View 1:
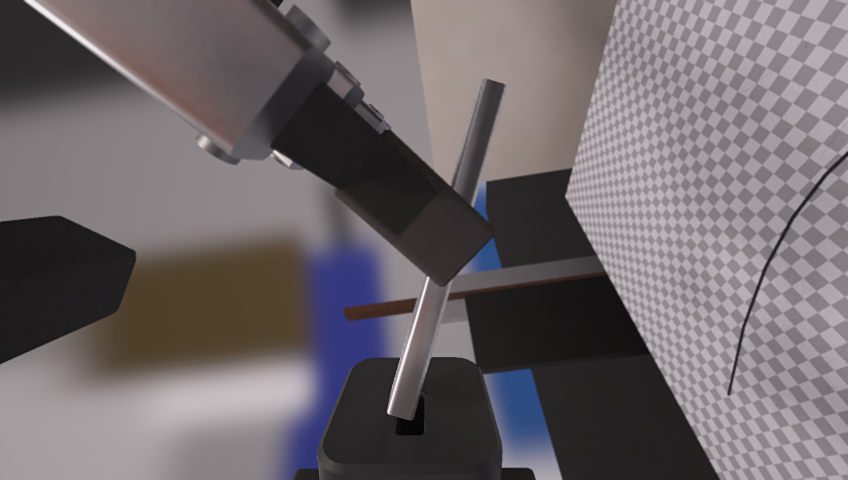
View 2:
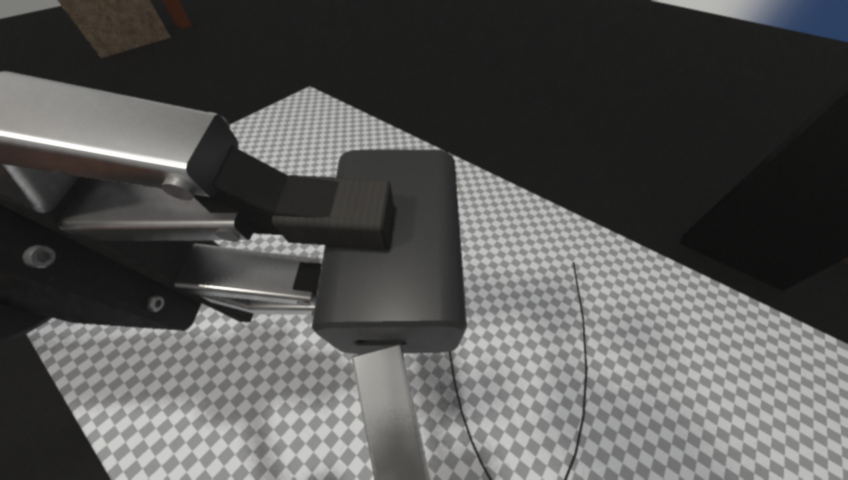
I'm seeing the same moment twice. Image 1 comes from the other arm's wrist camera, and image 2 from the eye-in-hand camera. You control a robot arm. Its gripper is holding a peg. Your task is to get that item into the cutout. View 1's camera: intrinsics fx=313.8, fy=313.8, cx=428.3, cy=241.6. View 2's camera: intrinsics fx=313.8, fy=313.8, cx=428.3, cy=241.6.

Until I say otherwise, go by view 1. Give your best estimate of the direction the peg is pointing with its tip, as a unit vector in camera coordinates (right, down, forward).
[-0.28, 0.96, -0.04]
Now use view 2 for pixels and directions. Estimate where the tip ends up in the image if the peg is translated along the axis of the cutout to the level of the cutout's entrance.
(377, 341)
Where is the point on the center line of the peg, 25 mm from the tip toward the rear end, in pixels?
(400, 463)
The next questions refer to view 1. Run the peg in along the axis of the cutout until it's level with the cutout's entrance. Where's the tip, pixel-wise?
(401, 411)
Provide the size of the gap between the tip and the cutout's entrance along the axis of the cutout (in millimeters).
2 mm
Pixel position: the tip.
(401, 402)
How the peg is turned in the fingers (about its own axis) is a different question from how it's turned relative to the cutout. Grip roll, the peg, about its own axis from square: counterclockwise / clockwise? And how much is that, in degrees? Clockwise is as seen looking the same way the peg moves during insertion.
Clockwise, 2°
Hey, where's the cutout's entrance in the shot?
(411, 410)
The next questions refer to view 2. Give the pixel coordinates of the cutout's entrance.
(380, 342)
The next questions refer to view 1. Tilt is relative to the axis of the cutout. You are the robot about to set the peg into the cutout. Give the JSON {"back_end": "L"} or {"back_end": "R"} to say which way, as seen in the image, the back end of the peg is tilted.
{"back_end": "R"}
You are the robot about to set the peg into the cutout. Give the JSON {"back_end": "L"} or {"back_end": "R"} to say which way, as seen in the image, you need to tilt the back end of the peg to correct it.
{"back_end": "L"}
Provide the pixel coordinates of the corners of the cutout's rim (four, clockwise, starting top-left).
(400, 391), (424, 390), (423, 432), (394, 432)
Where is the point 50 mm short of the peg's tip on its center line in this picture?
(468, 169)
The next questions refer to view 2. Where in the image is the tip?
(377, 350)
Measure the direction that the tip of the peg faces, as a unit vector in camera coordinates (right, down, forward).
[-0.24, -0.95, 0.20]
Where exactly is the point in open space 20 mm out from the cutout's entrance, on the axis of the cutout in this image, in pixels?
(374, 437)
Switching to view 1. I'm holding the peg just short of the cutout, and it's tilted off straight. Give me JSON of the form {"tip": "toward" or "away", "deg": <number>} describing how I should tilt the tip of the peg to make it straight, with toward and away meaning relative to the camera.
{"tip": "away", "deg": 12}
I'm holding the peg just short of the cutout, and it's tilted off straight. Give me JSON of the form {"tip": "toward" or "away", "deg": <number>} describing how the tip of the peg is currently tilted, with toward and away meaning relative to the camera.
{"tip": "toward", "deg": 12}
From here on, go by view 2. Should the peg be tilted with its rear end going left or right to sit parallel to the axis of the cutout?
Left
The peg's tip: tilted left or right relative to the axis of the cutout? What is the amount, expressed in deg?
Left, 15°
